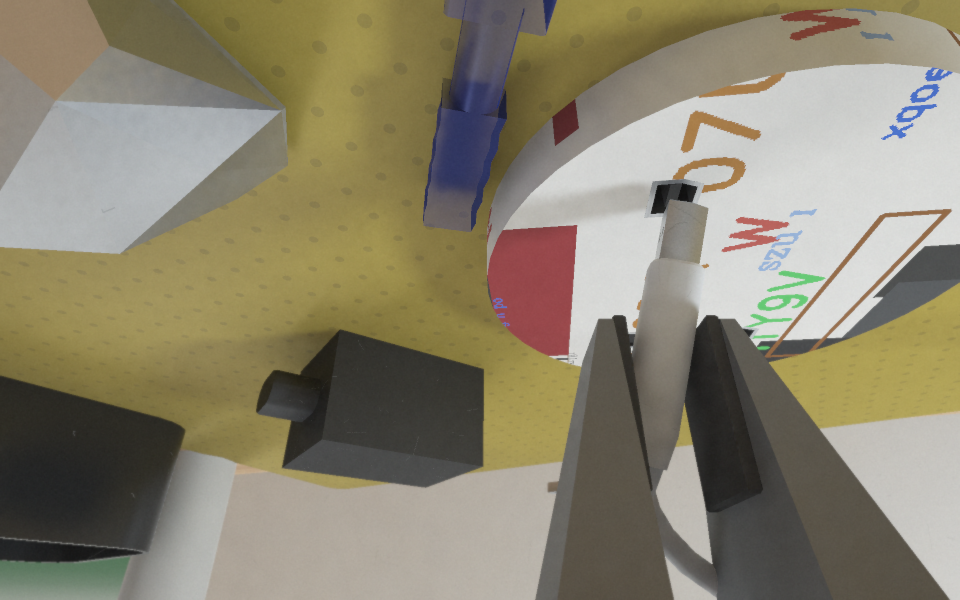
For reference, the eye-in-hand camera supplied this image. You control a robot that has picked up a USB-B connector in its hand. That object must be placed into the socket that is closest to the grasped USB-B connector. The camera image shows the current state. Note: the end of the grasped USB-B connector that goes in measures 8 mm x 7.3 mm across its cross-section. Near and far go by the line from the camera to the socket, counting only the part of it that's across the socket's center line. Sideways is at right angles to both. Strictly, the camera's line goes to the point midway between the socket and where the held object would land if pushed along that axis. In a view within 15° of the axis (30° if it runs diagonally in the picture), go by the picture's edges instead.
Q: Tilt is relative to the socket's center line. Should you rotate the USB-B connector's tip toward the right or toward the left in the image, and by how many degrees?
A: Toward the left, 21°
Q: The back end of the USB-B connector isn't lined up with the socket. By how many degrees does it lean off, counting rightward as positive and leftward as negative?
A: -21°
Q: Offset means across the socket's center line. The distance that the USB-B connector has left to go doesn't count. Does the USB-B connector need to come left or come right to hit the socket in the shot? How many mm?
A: Left, 1.6 mm
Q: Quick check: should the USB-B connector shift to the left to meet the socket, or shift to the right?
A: It should shift to the left.
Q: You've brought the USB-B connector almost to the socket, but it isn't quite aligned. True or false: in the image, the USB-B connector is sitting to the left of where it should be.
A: False
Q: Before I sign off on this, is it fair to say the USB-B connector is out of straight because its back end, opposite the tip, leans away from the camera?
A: Yes
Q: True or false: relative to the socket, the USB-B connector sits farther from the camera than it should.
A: False
